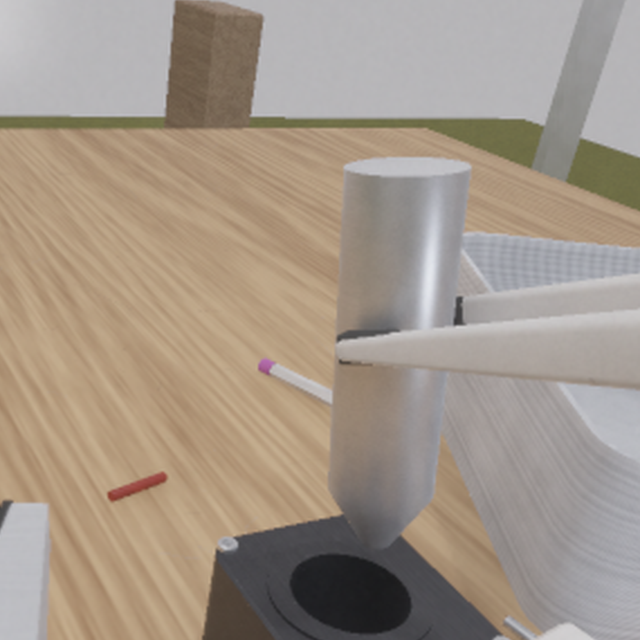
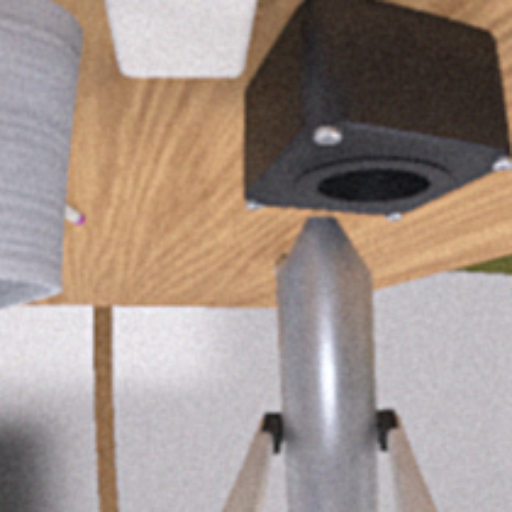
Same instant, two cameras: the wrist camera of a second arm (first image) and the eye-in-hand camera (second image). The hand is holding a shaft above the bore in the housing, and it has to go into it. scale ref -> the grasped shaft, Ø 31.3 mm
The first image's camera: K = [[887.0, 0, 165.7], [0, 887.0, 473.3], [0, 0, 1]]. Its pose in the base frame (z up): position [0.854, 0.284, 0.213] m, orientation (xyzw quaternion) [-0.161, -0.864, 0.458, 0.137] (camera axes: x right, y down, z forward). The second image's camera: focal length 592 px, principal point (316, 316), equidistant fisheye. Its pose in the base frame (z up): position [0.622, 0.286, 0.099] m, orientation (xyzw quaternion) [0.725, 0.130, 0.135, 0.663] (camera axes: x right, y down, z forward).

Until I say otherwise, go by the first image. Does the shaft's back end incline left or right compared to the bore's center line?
left
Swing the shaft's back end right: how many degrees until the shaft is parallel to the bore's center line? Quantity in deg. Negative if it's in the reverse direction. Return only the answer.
9
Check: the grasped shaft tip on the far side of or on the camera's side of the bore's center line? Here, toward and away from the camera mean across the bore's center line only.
far side
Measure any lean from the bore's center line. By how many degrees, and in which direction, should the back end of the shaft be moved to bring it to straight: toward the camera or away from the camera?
3°, toward the camera
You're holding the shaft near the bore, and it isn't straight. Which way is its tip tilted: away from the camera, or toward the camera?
toward
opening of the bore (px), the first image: (350, 591)
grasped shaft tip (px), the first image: (375, 541)
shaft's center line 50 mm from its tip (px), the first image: (388, 392)
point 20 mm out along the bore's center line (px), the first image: (364, 539)
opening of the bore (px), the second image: (373, 187)
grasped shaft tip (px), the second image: (321, 217)
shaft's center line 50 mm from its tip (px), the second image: (327, 371)
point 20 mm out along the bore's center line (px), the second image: (376, 248)
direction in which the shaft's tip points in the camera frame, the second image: [-0.04, -1.00, -0.08]
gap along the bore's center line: 8.5 mm
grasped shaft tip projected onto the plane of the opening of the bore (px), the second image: (320, 191)
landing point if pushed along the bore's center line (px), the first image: (369, 562)
